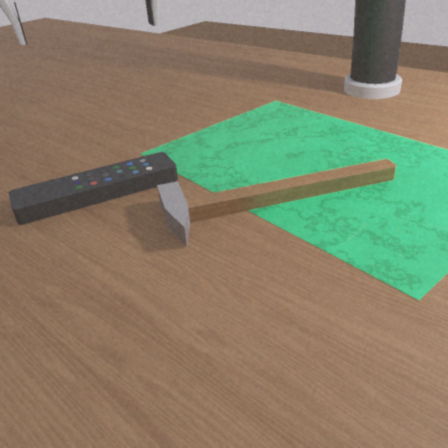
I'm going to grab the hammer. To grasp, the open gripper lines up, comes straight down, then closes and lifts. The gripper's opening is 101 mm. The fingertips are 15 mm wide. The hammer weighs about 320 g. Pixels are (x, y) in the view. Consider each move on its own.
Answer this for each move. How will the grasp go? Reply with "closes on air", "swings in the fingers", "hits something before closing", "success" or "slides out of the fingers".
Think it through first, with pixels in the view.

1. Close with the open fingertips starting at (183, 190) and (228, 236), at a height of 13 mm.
Way in: a finger hits the hammer at (176, 184).
Answer: hits something before closing

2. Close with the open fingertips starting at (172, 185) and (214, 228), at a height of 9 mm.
Way in: clear.
The fingers overlap it by 13 mm from their tips.
Width at the pads: 51 mm
Once gripped, the pads press on it about 10° from head-on.
Weight: about 320 g
Center of mass: (193, 205), 12 mm horizontally from the middle of where it's gripped
The pads can hold that.
Answer: success

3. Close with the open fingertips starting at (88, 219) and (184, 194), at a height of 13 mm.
Way in: clear.
The fingers overlap it by 9 mm from their tips.
Width at the pads: 26 mm
Once gripped, the pads press on it head-on.
Weight: about 320 g
Center of mass: (193, 205), 28 mm horizontally from the middle of where it's gripped
The pads can hold that.
Answer: success

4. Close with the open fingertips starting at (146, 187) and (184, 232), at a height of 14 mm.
Way in: a finger hits the hammer at (182, 225).
Answer: hits something before closing

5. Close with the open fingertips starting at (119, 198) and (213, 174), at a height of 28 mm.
Way in: clear.
Between the pads: nothing. They close 6 mm short of it.
Answer: closes on air

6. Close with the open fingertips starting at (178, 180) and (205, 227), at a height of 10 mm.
Way in: clear.
The fingers overlap it by 12 mm from their tips.
Width at the pads: 49 mm
Once gripped, the pads press on it head-on.
Weight: about 320 g
Center of mass: (193, 205), 9 mm horizontally from the middle of where it's gripped
The pads can hold that.
Answer: success

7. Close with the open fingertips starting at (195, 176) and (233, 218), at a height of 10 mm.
Way in: clear.
The fingers overlap it by 6 mm from their tips.
Width at the pads: 21 mm
Once gripped, the pads press on it head-on.
Weight: about 320 g
Center of mass: (193, 205), 26 mm horizontally from the middle of where it's gripped
The pads can hold that.
Answer: success

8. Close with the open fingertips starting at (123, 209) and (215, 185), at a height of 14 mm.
Way in: clear.
The fingers overlap it by 9 mm from their tips.
Width at the pads: 23 mm
Once gripped, the pads press on it head-on.
Weight: about 320 g
Center of mass: (193, 205), 28 mm horizontally from the middle of where it's gripped
The pads can hold that.
Answer: success
